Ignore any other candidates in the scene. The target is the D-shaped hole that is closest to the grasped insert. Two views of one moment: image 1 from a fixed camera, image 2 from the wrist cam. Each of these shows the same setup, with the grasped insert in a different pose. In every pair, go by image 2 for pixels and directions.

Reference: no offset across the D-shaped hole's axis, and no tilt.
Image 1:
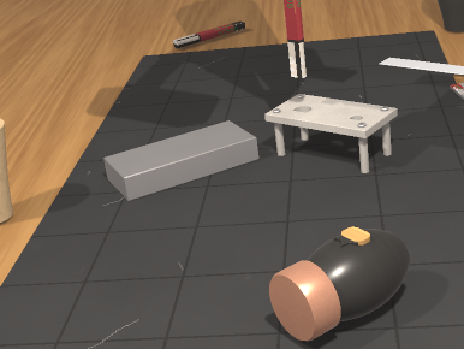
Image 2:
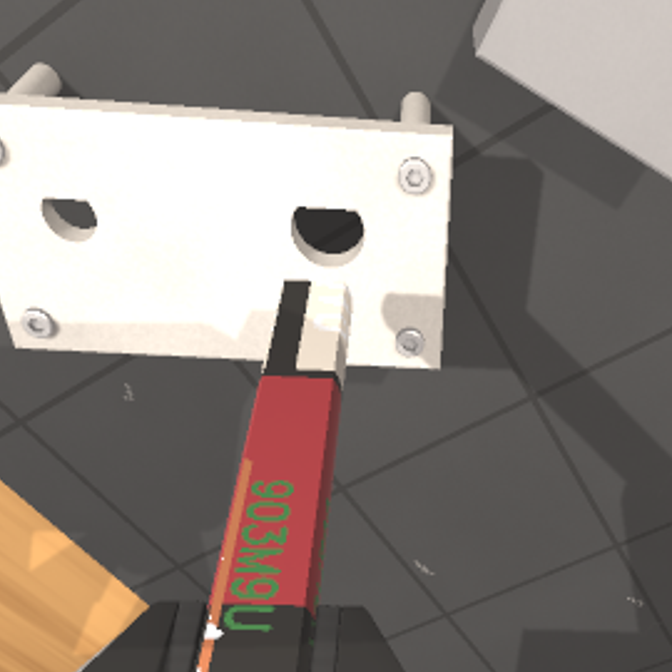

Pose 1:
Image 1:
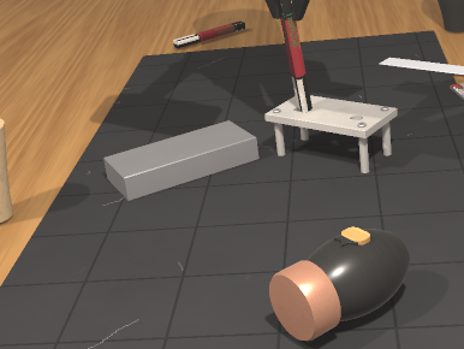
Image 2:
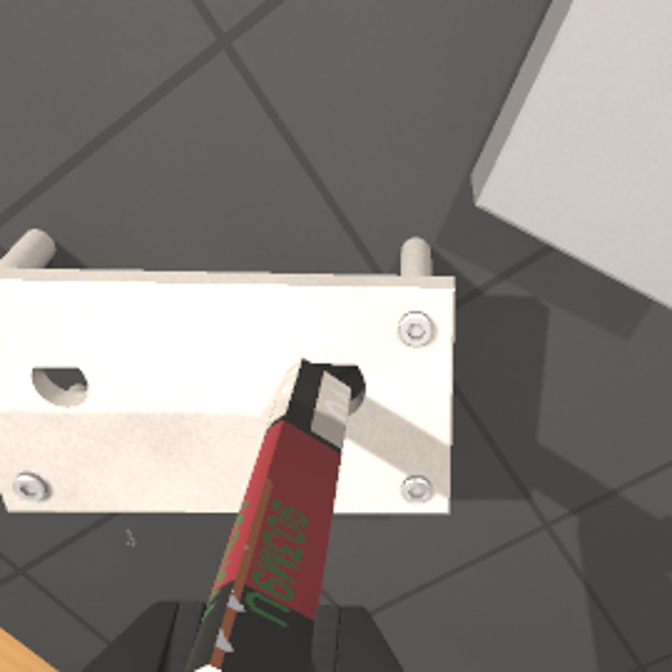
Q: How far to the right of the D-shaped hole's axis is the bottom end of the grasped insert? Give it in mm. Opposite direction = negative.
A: -1.4

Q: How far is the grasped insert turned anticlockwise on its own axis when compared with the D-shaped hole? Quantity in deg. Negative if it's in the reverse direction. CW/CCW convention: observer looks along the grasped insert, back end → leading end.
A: -34

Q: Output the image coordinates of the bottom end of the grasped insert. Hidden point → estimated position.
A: [317, 388]

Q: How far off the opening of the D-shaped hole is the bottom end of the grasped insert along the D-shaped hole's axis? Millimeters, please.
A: 0.7 mm

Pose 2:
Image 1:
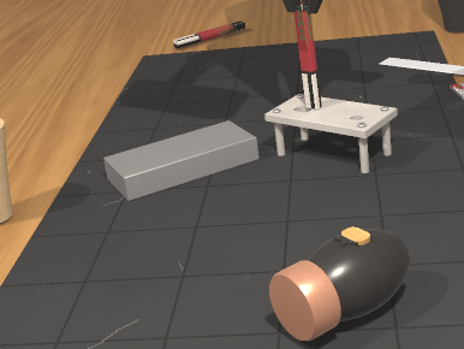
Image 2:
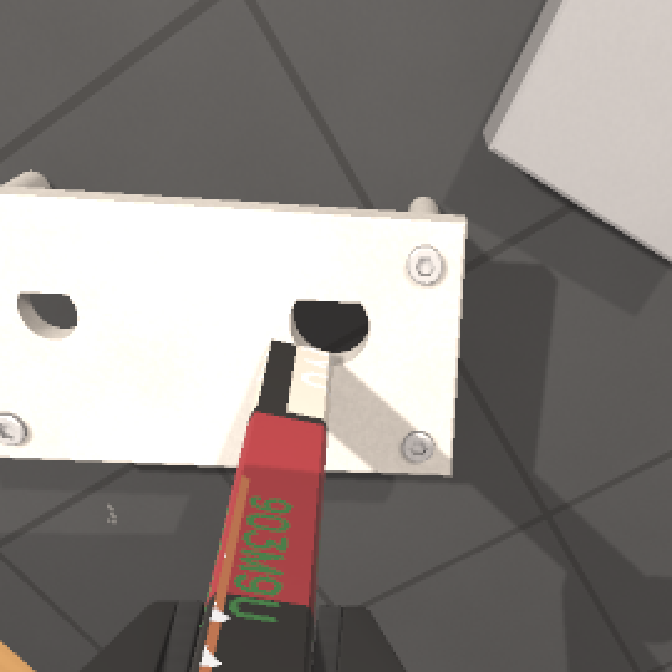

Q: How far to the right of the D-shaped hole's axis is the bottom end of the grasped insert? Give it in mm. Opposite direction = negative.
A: -3.0

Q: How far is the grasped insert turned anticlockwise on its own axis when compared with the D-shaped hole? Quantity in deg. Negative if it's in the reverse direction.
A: -11

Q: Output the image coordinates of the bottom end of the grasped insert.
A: [297, 364]

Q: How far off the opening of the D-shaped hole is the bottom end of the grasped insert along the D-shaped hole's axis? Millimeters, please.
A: 0.4 mm

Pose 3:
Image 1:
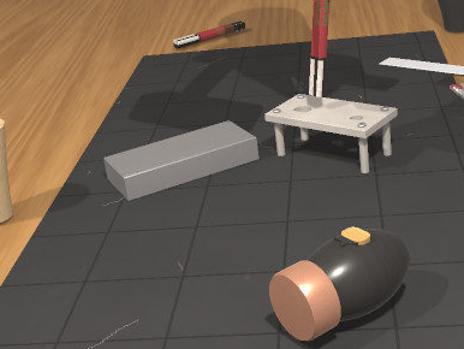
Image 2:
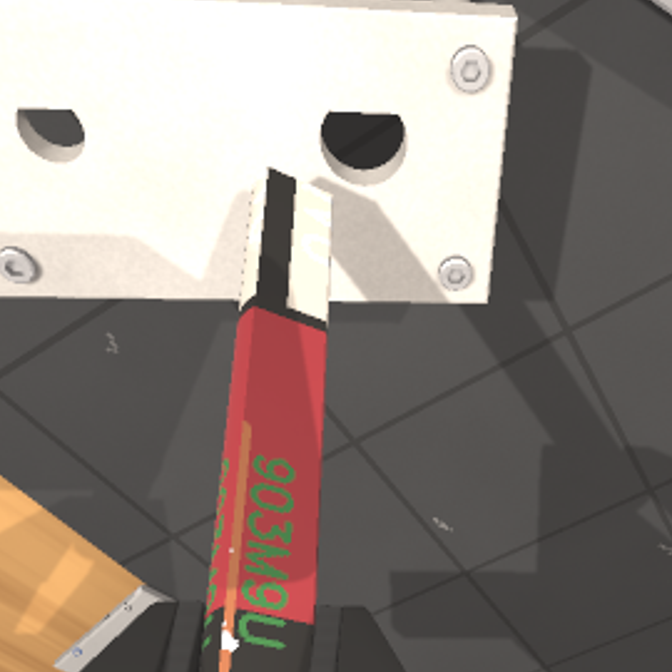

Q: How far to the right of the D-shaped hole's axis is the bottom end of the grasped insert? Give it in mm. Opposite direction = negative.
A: -9.3

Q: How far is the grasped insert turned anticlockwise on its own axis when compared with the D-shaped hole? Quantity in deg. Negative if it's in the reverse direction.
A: -24

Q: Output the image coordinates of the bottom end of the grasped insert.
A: [292, 199]

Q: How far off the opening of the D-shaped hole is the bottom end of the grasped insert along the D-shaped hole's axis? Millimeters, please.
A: 9.8 mm

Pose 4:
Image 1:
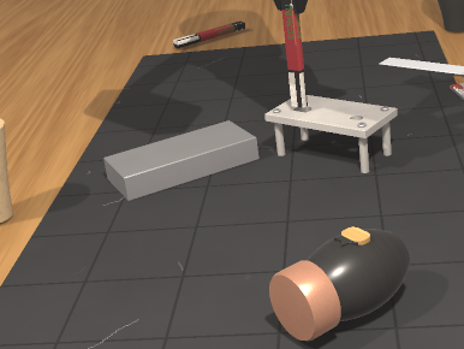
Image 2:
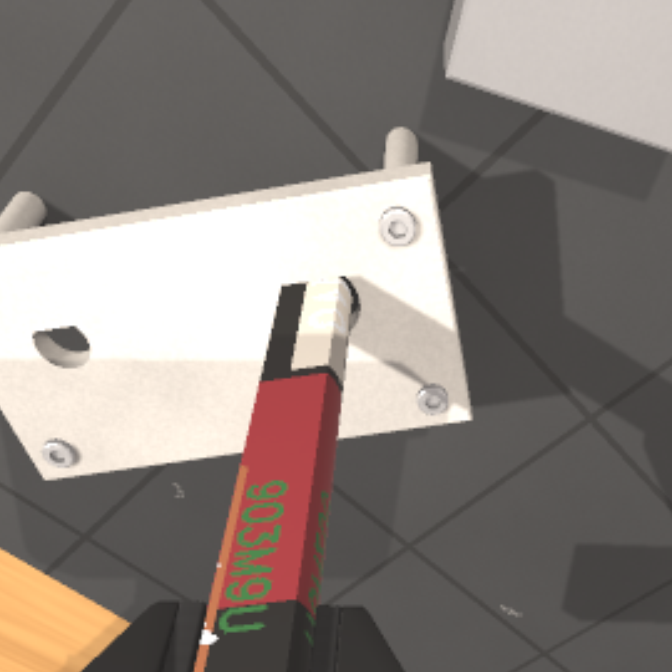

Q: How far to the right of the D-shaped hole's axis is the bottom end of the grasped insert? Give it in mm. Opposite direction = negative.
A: -0.7

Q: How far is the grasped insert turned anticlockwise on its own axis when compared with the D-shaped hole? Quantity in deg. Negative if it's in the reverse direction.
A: -1

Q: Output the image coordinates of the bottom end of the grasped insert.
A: [316, 300]

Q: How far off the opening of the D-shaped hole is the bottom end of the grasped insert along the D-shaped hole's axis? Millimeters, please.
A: 3.5 mm

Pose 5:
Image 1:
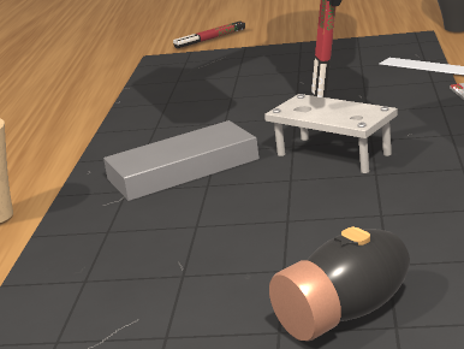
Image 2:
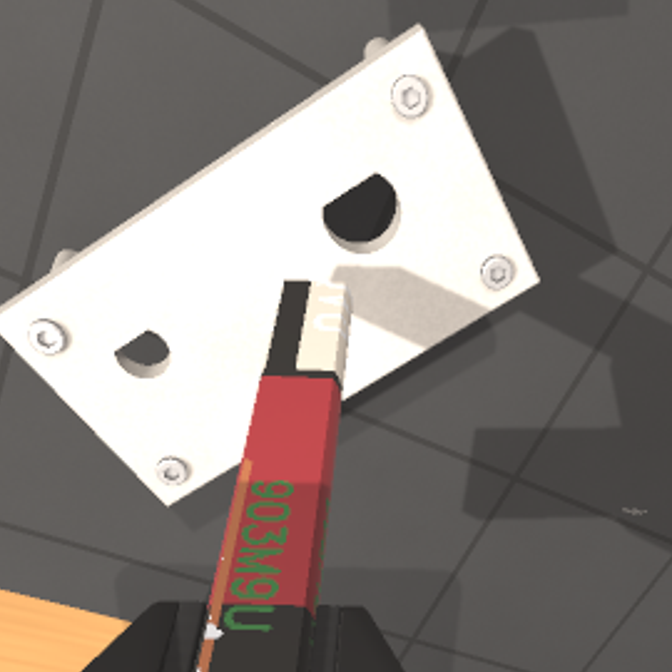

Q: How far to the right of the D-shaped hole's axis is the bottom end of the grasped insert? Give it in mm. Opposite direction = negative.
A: -9.8

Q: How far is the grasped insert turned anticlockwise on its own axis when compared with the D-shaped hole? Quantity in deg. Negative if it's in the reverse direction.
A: -31

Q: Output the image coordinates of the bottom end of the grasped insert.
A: [316, 300]

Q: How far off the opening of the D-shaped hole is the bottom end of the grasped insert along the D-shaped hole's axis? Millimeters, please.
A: 10.9 mm
